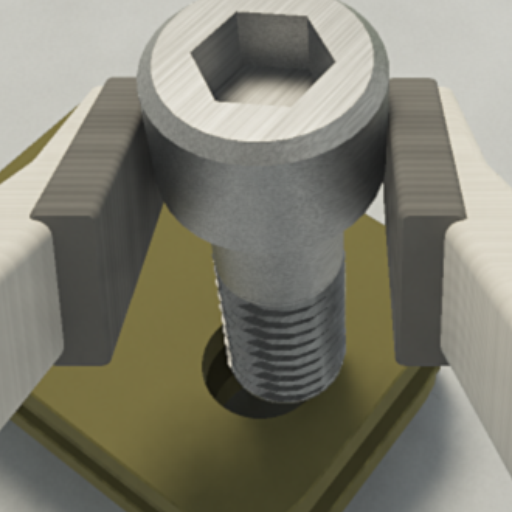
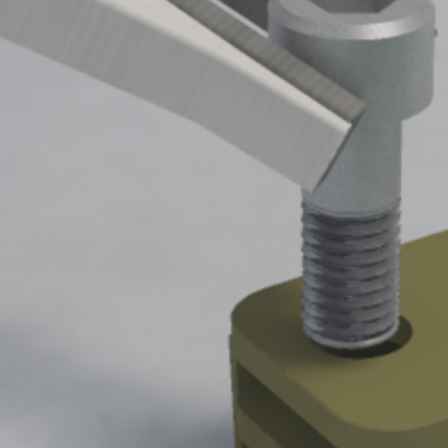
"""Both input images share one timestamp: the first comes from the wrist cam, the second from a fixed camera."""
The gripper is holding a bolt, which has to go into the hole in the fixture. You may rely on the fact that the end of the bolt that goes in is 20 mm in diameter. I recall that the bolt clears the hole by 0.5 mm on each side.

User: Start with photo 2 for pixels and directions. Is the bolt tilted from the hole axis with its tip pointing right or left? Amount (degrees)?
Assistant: Left, 2 deg

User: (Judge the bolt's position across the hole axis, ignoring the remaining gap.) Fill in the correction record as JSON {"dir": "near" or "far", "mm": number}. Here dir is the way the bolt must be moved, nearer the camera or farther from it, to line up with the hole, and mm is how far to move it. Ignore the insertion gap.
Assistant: {"dir": "far", "mm": 4}

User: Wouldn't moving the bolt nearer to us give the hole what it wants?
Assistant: No

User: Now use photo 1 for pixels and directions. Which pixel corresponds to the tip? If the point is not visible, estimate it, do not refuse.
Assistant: [287, 353]

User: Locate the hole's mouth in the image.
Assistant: [262, 361]

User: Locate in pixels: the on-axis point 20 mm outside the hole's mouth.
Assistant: [256, 301]

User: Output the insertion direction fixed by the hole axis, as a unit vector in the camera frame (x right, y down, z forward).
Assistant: [-0.01, 0.63, 0.77]

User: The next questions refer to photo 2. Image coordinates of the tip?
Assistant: [350, 325]

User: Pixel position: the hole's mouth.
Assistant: [361, 332]

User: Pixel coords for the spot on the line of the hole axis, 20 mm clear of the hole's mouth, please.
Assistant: [359, 246]

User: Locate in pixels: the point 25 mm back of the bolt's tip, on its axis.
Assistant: [351, 215]

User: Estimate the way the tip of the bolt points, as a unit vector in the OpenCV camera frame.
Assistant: [-0.06, 0.88, 0.46]

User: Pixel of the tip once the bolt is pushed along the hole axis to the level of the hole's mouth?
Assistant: [351, 342]

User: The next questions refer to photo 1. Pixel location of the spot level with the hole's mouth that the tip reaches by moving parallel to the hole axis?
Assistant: [288, 364]
